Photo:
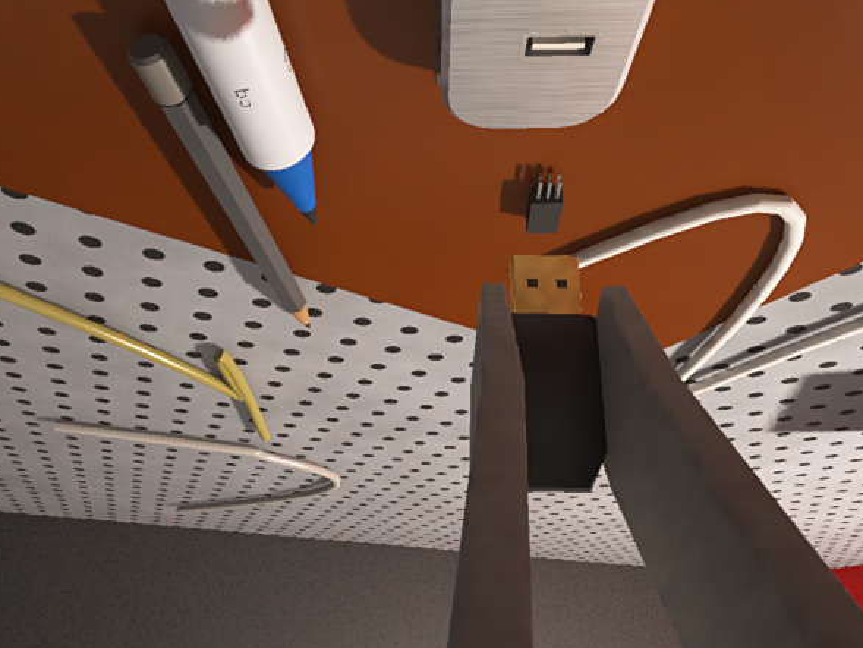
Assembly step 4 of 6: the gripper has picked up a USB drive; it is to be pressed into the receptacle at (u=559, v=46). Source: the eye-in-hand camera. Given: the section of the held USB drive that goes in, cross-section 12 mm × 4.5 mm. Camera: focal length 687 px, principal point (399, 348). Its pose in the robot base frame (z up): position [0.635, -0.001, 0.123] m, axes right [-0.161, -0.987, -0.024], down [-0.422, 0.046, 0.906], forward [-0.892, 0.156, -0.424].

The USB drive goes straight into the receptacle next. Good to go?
Not yet. Twist the USB drive 3 degrees counterclockwise, as seen from its tail end. Shift the USB drive 5 mm right and 12 mm closer to the camera. Then slide it straight in.

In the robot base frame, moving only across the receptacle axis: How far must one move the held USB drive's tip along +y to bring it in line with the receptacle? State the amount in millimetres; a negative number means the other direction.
-5

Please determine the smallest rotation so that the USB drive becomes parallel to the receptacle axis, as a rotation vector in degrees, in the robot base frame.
[0, 0, 0]

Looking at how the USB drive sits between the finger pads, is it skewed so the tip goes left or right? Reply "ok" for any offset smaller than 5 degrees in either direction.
ok

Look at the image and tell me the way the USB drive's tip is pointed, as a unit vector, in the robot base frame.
[0.10, -0.01, -1.00]

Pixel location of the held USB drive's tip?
(542, 260)

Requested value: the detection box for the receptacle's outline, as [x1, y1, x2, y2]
[524, 35, 596, 56]

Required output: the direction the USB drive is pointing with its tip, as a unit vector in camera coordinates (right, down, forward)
[0.02, -0.94, 0.33]

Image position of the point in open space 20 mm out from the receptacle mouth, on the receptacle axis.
(565, 135)

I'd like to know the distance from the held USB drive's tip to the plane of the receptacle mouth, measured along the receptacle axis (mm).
38 mm

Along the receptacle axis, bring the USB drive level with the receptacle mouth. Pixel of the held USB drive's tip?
(533, 92)
